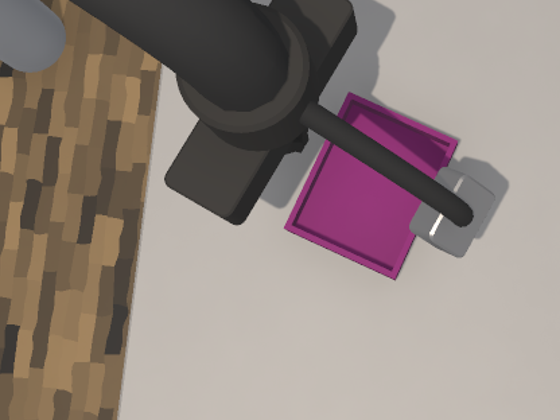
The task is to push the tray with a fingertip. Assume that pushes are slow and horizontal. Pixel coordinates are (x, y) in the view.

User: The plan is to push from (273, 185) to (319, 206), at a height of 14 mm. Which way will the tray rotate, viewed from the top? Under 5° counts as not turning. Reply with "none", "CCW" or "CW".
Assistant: CCW
